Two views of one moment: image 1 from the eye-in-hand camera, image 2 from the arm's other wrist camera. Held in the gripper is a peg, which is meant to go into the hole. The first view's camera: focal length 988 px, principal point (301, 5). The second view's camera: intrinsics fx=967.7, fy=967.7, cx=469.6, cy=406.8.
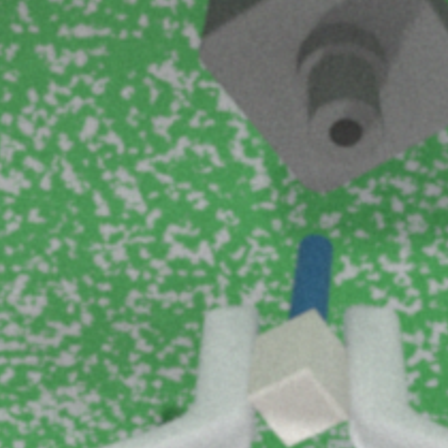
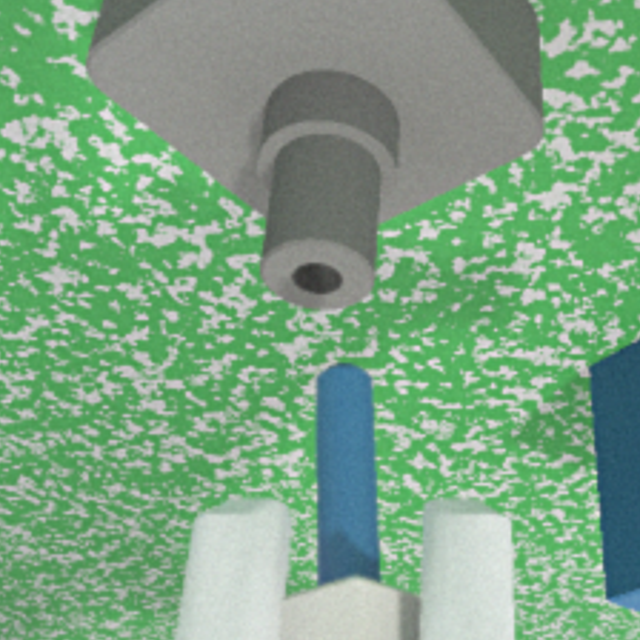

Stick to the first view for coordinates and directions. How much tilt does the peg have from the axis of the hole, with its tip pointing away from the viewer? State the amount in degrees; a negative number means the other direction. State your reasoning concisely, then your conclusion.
Tip at (316, 245)
30 mm back along its center line: (300, 384)
If it were straight, that would be at (319, 395)
The difference has a component of 10.9 px toward the viewer
At about 5.64 px/mm, that's 10.9 / 5.64 = 1.9 mm
Its rear end leans asin(1.9 / 30) = 4° that way, so its tip points away from the viewer
=> 4
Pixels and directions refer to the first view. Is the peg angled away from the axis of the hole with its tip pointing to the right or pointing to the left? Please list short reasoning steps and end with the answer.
Tip at (316, 245)
30 mm back along its center line: (300, 384)
If it were straight, that would be at (319, 395)
The difference has a component of 18.3 px to the left
At about 7.69 px/mm, that's 18.3 / 7.69 = 2.4 mm
Its rear end leans asin(2.4 / 30) = 5° that way, so its tip points to the right
=> Right
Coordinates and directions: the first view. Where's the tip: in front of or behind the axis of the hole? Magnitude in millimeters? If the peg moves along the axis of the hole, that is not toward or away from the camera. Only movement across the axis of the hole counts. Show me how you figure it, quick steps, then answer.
The first view: tip at (316, 245), hole at (345, 133)
The second view: tip at (343, 371), hole at (317, 278)
Let g be the gap along the axis, d the offset away from the first view's camera, and s the offset to the right in the first view
s ≈ -5.7 mm
In the first view it looks 17.2 mm out along the axis: 0.55 g + 0.84 d + 0.03 s = 17.2
In the second view it looks 8.7 mm out along the axis: 0.8 g - 0.58 d + 0.15 s = 8.7
Solving: g = 18.3 mm, d = 8.7 mm
=> 8.7 mm behind
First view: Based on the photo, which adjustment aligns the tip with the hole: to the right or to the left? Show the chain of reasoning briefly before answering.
Tip at (316, 245), hole at (345, 133)
Gap along the axis ≈ 18.4 mm
Pushed straight in, it lands at (314, 177)
Its miss has a component of 33.1 px to the left
Scale that way ≈ 5.8 px/mm
Offset = 33.1 / 5.8 = 5.7 mm
=> Right
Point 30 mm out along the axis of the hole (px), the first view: (354, 248)
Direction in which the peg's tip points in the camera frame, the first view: [0.08, -0.38, 0.92]
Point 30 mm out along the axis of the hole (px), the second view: (294, 518)
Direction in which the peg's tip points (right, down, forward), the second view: [-0.08, -0.89, 0.44]
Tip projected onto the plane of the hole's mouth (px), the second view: (354, 227)
